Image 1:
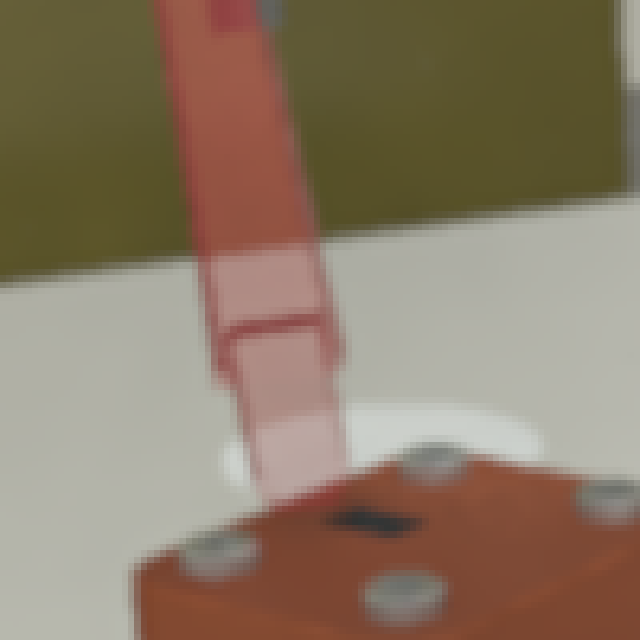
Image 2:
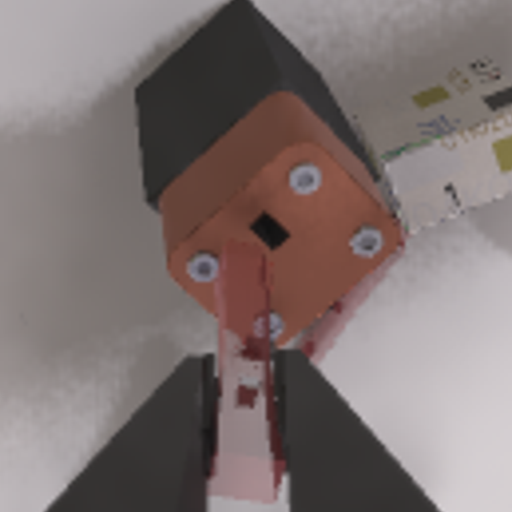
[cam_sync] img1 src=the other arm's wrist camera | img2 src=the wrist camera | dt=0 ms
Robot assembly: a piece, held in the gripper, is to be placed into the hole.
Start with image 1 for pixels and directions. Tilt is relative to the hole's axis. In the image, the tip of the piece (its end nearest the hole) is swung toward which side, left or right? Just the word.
right

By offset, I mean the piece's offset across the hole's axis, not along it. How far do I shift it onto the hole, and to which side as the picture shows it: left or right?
4 mm to the right

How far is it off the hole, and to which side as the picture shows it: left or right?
4 mm to the left

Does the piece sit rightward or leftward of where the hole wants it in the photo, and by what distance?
Leftward, 4 mm

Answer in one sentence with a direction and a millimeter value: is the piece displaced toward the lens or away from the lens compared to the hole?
It is displaced 2 mm toward the lens.

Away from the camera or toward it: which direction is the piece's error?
Toward the camera.
